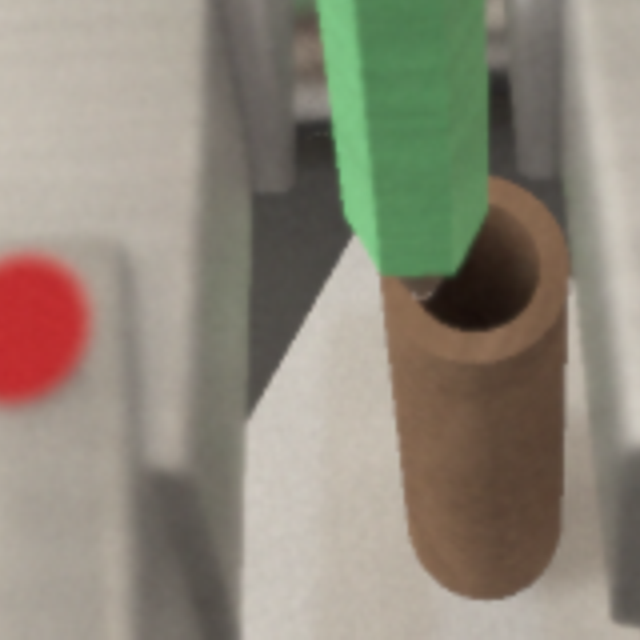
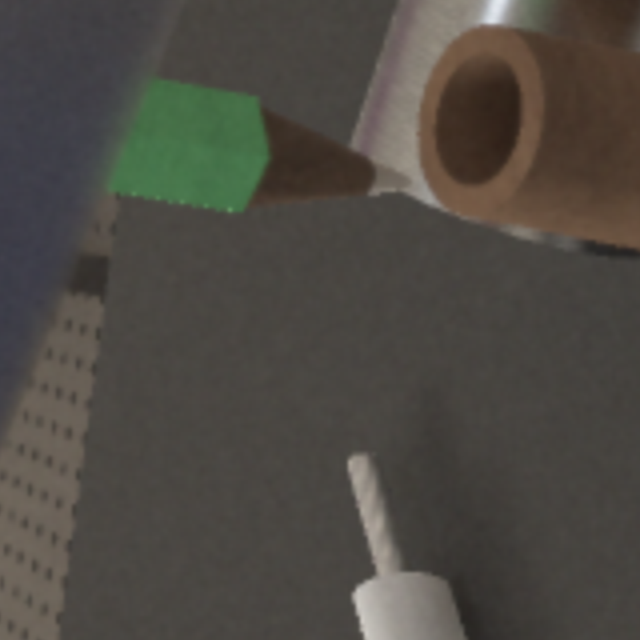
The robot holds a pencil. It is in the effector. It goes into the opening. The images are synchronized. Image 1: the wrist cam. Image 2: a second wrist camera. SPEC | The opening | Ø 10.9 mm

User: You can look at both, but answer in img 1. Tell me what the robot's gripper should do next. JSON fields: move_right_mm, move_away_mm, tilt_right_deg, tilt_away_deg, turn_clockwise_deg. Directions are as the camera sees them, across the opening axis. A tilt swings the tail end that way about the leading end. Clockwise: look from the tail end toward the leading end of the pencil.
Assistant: {"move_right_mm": 4.3, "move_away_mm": 5.1, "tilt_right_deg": 0, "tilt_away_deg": 3, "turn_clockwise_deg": 0}
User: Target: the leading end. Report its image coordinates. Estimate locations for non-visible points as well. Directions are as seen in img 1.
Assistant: [421, 293]
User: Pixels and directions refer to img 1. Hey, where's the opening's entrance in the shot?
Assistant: [473, 265]
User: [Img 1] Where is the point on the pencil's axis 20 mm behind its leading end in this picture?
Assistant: [414, 183]
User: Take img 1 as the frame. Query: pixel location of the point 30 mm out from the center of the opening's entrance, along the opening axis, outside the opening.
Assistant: [465, 75]
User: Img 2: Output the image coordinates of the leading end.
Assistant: [406, 182]
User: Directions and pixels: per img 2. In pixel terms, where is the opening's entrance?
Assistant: [477, 119]
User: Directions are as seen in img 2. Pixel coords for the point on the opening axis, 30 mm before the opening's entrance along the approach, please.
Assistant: [123, 50]
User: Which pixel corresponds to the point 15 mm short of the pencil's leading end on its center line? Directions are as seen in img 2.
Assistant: [231, 152]
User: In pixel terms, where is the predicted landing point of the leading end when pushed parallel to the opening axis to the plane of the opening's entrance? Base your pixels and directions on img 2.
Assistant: [487, 198]
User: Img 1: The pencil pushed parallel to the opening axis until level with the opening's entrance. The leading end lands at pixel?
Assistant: [424, 331]
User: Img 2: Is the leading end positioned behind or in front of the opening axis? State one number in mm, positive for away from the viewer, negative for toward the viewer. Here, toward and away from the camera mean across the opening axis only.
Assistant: -3
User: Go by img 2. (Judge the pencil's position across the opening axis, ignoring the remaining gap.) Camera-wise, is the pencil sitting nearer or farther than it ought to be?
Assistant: nearer
